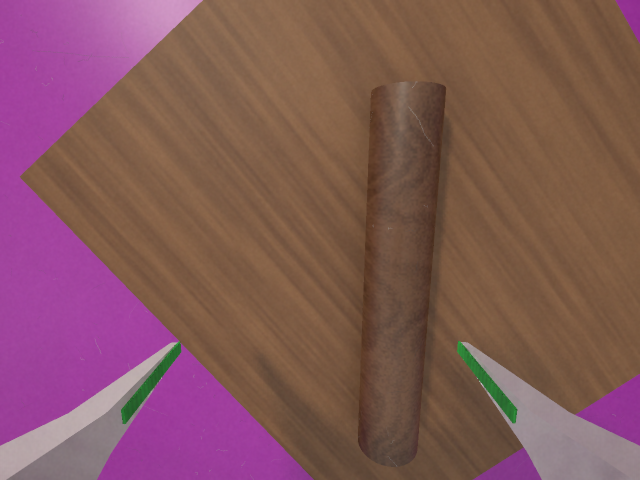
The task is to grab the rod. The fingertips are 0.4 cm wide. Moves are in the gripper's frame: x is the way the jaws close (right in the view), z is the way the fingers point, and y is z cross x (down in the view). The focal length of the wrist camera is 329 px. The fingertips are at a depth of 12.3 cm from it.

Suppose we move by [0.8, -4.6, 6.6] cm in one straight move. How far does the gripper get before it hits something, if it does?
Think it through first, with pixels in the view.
Path of the gripper's tip: [319, 346] to [333, 205]
Height above the table: 4.8 cm to -1.8 cm
After 5.9 cm, a finger hits the table at [435, 238].
Answer: About 5.9 cm

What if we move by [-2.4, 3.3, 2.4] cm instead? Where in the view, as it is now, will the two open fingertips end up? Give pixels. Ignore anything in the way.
[156, 385] and [377, 384]

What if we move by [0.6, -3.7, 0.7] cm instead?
[196, 246] and [473, 246]

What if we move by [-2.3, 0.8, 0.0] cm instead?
[122, 367] and [395, 366]

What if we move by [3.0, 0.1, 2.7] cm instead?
[271, 317] and [498, 316]

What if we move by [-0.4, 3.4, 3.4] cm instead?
[207, 374] and [415, 373]

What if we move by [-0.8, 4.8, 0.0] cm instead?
[170, 456] and [426, 456]

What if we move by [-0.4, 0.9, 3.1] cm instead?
[200, 331] and [420, 330]

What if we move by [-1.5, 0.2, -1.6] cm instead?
[113, 379] and [430, 379]
